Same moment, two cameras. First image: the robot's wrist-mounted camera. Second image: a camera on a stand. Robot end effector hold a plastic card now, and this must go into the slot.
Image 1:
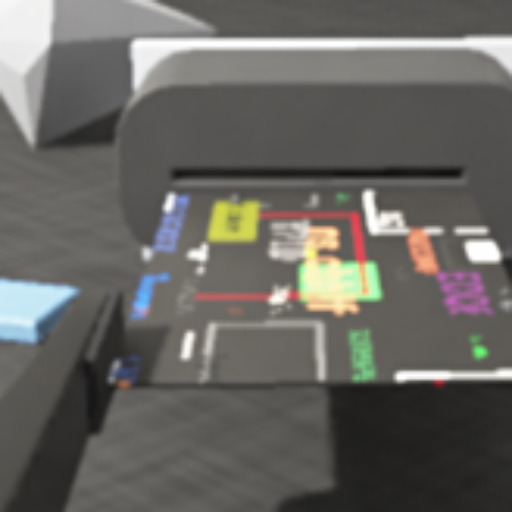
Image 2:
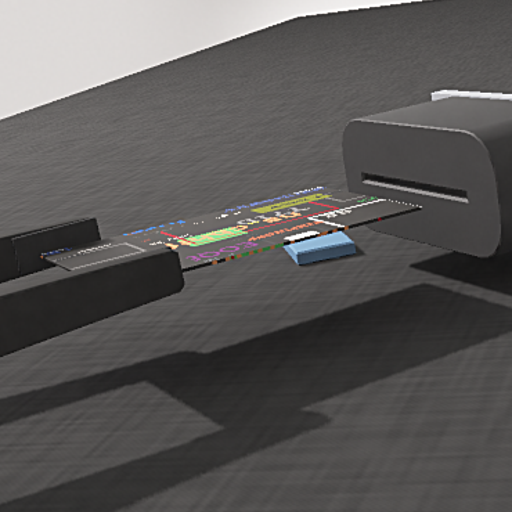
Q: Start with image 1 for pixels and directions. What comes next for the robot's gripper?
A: It's lined up and straight, so guide it straight in.
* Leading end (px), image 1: [320, 196]
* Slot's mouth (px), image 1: [319, 176]
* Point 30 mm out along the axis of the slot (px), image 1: [319, 223]
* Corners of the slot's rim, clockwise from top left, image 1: [176, 171], [460, 170], [460, 180], [177, 181]
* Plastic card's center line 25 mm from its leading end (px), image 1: [323, 236]
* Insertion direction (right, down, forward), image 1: [-0.01, -0.36, 0.93]
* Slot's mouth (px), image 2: [411, 186]
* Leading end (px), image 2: [368, 197]
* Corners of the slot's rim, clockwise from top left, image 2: [363, 174], [464, 192], [465, 199], [364, 180]
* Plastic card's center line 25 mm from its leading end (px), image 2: [290, 217]
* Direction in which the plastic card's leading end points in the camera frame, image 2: [0.84, -0.25, 0.49]
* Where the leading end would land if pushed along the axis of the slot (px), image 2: [411, 185]
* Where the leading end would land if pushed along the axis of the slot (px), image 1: [320, 175]
